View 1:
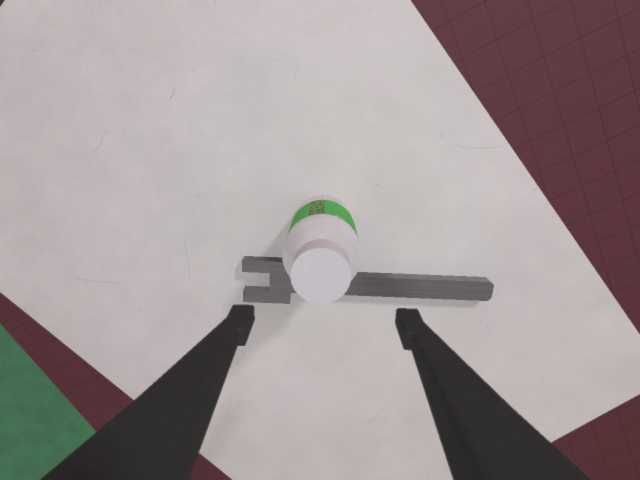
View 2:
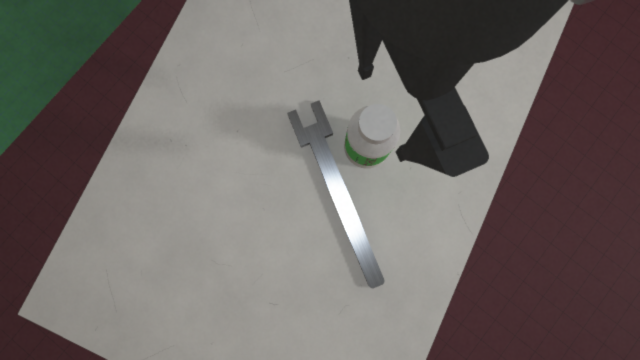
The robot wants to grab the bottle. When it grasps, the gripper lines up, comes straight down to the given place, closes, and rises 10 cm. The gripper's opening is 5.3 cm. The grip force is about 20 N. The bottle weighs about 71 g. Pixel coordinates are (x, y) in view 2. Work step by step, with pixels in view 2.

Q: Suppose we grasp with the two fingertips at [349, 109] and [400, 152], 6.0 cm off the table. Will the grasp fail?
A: Way in: clear.
The fingers overlap it by 2.5 cm from their tips.
Width at the pads: 3.9 cm
Once gripped, the pads press on it about 30° from head-on.
Weight: about 71 g
Center of mass: [371, 136], 0.0 cm horizontally from the middle of where it's gripped
The pads can hold that.
Answer: No.
